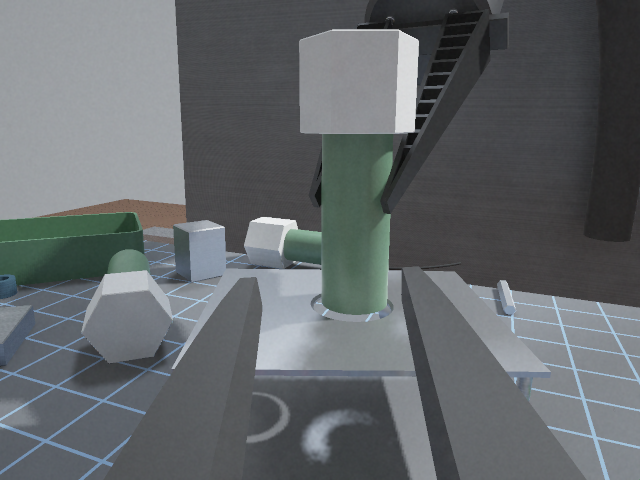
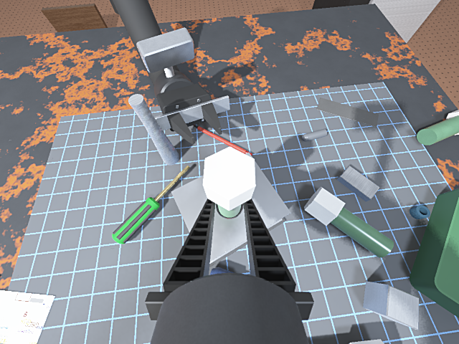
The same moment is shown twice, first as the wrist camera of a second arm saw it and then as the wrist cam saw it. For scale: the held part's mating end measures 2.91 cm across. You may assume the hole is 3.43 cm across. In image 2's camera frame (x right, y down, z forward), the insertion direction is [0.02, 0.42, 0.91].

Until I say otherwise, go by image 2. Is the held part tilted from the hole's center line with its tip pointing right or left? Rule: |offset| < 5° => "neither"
neither
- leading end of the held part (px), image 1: [354, 301]
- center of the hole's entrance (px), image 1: [351, 304]
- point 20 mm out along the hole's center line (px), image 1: [353, 261]
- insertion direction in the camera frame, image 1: [-0.02, 0.97, 0.25]
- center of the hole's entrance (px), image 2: [229, 204]
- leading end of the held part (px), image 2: [229, 206]
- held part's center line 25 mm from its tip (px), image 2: [229, 201]
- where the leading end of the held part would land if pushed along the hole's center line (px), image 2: [229, 206]
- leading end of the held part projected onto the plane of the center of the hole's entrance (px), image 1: [354, 302]
